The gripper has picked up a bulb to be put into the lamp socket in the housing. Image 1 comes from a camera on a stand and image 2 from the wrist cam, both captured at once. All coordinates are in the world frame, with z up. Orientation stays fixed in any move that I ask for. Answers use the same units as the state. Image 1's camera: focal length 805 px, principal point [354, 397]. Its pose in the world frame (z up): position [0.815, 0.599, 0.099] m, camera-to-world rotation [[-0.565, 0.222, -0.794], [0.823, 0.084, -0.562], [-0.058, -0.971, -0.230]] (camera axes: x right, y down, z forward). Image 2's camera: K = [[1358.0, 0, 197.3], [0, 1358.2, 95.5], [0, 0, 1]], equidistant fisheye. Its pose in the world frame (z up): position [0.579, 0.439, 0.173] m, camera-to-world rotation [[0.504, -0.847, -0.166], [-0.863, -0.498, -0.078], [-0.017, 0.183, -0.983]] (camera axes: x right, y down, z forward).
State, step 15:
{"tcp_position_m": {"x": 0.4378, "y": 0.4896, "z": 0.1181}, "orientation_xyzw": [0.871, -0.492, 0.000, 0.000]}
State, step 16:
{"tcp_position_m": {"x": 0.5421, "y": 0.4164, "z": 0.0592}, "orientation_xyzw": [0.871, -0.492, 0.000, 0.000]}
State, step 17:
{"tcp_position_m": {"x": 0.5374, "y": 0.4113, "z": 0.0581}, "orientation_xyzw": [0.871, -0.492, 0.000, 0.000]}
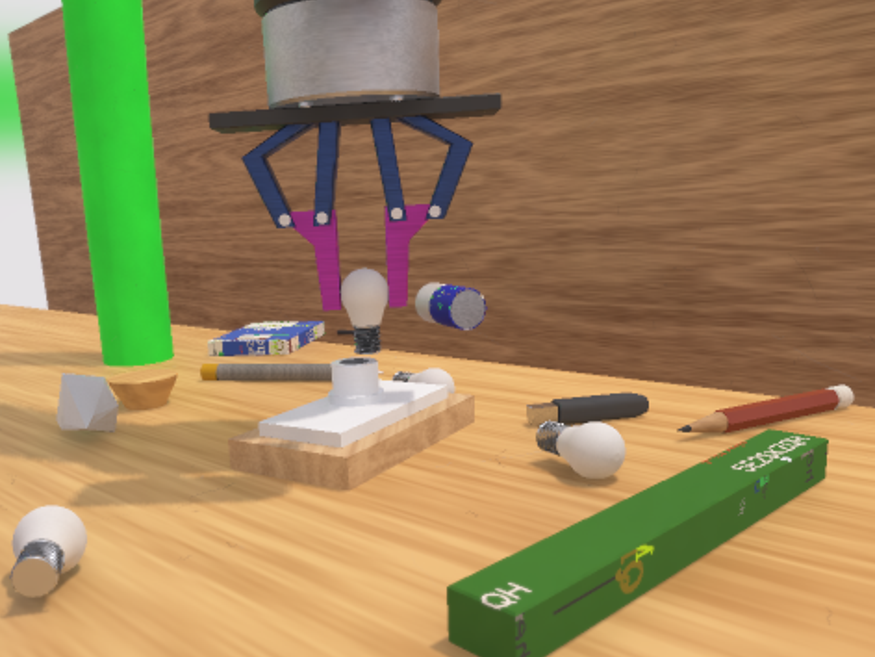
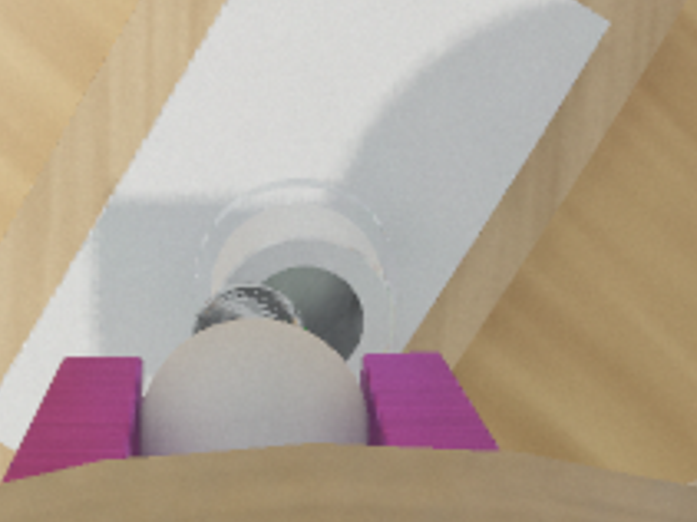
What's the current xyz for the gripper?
{"x": 0.5374, "y": 0.4113, "z": 0.0581}
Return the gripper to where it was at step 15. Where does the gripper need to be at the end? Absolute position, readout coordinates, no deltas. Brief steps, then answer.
Now at {"x": 0.5374, "y": 0.4113, "z": 0.0581}
Move by {"x": -0.0996, "y": 0.0783, "z": 0.0600}
x: 0.5374 - 0.0996 = 0.4378
y: 0.4113 + 0.0783 = 0.4896
z: 0.0581 + 0.0600 = 0.1181
So: {"x": 0.4378, "y": 0.4896, "z": 0.1181}
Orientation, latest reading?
[0.871, -0.492, 0.000, 0.000]
